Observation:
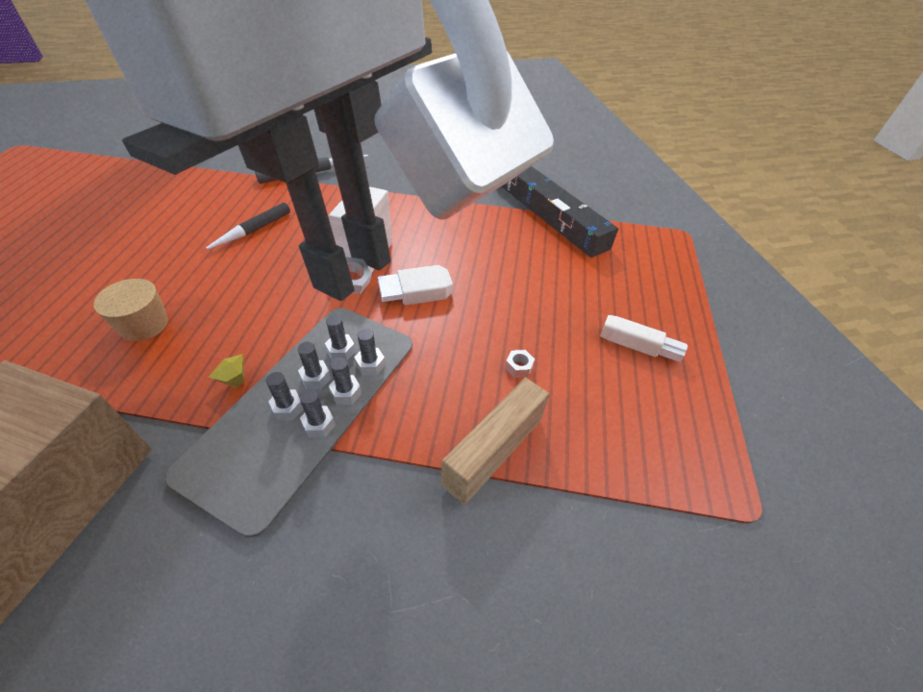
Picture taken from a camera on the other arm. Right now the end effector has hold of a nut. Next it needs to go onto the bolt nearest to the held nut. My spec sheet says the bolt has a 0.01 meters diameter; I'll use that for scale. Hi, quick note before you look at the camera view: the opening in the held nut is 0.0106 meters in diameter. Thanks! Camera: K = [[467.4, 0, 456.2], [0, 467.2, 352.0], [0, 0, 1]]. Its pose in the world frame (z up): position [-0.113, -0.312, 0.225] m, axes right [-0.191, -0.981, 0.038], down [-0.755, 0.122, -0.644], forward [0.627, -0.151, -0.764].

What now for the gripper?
Tilt the nut's top 11° to the left and 18° away from the viewer, pivoting on its lower end. Shift the nut 2 mm to the right and 2 mm away from the viewer. Then slide it straight on.
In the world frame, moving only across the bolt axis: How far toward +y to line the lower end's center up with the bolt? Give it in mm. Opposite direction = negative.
-2
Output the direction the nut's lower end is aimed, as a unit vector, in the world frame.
[0.29, 0.21, -0.93]
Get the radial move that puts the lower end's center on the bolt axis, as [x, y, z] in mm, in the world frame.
[2.0, -2.3, 0.0]
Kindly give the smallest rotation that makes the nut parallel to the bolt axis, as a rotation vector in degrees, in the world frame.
[-12, 17, 0]
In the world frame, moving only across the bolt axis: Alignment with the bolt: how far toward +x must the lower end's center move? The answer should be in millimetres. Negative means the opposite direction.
2
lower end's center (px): [351, 280]
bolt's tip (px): [365, 334]
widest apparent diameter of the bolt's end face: 16 px
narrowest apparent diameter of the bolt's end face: 12 px
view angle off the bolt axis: 43°
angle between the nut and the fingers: 26°
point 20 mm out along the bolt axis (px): [361, 310]
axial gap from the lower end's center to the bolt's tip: 44 mm
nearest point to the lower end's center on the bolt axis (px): [356, 277]
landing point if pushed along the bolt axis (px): [361, 337]
